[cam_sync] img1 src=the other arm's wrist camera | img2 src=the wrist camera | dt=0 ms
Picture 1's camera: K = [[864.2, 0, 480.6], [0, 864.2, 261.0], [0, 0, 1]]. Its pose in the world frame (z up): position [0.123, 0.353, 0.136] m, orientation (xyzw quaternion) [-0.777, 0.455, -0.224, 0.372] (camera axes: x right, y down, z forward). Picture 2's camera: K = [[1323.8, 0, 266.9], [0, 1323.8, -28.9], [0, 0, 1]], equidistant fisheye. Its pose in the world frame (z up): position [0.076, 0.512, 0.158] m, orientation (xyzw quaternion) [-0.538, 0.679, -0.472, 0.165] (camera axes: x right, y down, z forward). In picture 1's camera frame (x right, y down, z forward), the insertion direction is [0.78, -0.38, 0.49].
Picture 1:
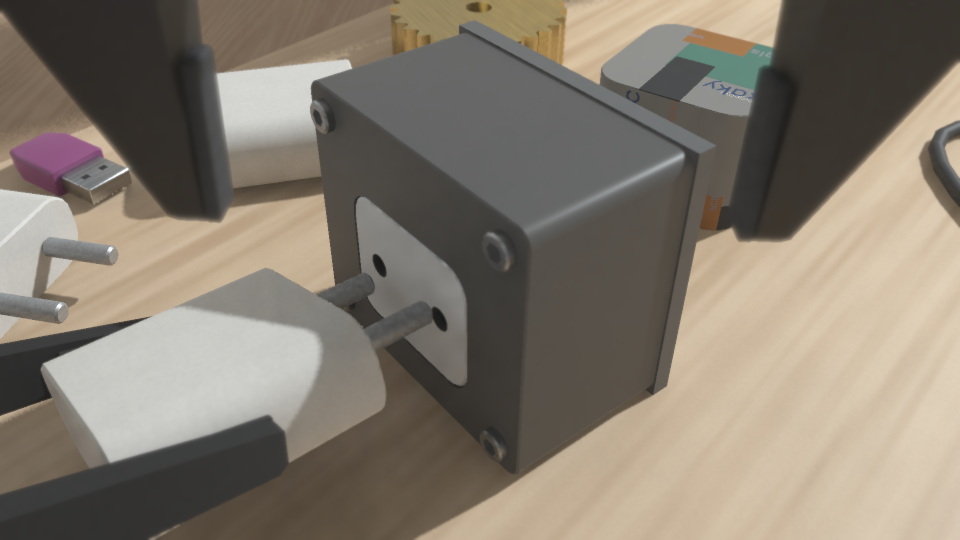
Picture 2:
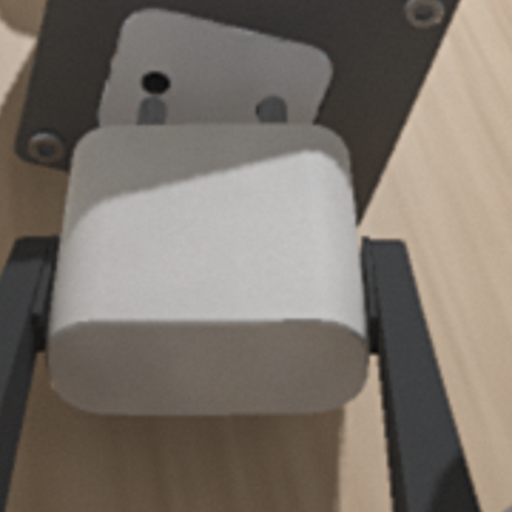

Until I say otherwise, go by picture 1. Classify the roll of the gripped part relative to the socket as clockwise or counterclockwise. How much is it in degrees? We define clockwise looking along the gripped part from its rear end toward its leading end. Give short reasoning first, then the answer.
Across its leading end, its midline runs from (394, 285) to (399, 305)
Matched to the socket, that would run from (396, 287) to (397, 304)
So it's rolled about 16° counterclockwise
Answer: counterclockwise, 16 degrees
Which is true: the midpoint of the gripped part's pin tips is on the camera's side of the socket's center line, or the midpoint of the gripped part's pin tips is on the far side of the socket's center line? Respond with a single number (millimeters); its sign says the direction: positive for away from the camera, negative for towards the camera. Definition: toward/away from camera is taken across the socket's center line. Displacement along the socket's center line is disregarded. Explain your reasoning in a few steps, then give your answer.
Picture 1: leading end at (397, 295), socket at (408, 291)
Picture 2: leading end at (212, 105), socket at (213, 97)
Let g be the gap along the axis, d the offset away from picture 1's camera, and s the offset downward in picture 1
s ≈ -0.1 mm
In picture 1 it looks 2.1 mm out along the axis: 0.91 g + 0.41 d = 2.1
In picture 2 it looks 0.0 mm across the axis (right is positive): -0.84 d + 0.54 s = 0.0
Solving: g = 2.3 mm, d = -0.1 mm
Answer: -0.1
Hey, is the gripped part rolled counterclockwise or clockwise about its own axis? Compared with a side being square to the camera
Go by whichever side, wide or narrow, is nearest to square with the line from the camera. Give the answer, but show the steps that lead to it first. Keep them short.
Across its leading end, its midline runs from (394, 285) to (399, 305)
Square to the camera, that would run from (392, 285) to (402, 306)
So it's rolled about 29° clockwise
Answer: clockwise
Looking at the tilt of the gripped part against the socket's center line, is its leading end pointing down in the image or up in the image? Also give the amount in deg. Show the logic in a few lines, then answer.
Leading end at (397, 295)
50 mm back along its center line: (125, 430)
If it were straight, that would be at (123, 428)
The difference has a component of 2.8 px down in the image
At about 6.61 px/mm, that's 2.8 / 6.61 = 0.4 mm
Its rear end leans asin(0.4 / 50) = 0° that way
Answer: 0 degrees
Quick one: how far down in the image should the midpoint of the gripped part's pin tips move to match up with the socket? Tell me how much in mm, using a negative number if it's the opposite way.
+0.1
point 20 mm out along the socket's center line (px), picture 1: (311, 338)
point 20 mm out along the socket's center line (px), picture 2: (208, 178)
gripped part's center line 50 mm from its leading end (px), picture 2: (207, 338)
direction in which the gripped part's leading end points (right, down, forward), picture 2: [-0.02, -0.52, 0.85]
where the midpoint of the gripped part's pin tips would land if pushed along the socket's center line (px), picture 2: (213, 96)
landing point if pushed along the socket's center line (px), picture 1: (408, 290)
